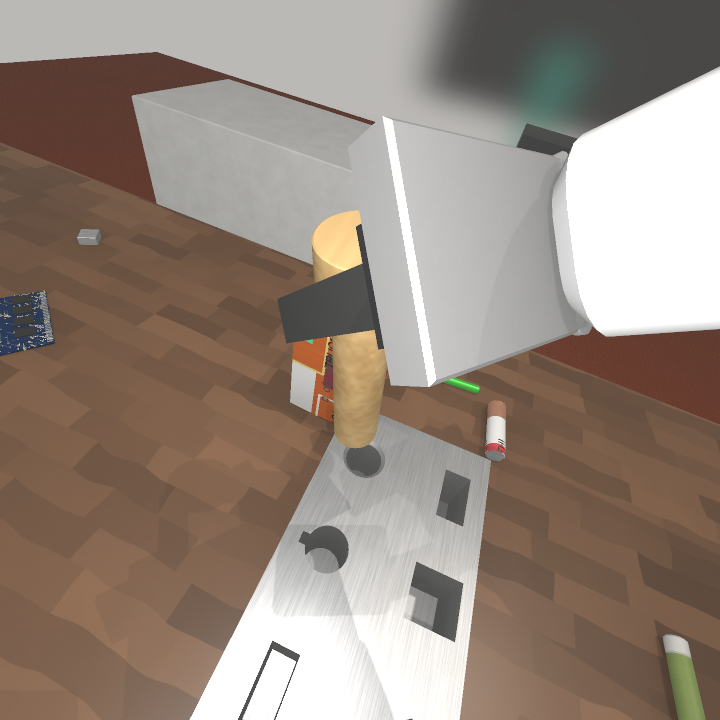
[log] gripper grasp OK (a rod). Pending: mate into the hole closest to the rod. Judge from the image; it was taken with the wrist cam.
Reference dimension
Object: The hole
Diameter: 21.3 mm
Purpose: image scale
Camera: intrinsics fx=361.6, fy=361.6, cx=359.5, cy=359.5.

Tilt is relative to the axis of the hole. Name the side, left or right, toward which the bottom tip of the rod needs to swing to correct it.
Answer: left
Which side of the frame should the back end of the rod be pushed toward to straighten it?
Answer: Right
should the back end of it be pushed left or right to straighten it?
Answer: right
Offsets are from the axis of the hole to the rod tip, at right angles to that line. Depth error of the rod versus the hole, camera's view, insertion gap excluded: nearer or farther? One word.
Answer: nearer
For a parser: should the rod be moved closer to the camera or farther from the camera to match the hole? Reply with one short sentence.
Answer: It should be moved farther from the camera.
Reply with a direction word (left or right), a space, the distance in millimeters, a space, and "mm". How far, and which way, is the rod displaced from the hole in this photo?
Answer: left 9.5 mm
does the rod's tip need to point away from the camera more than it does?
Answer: no
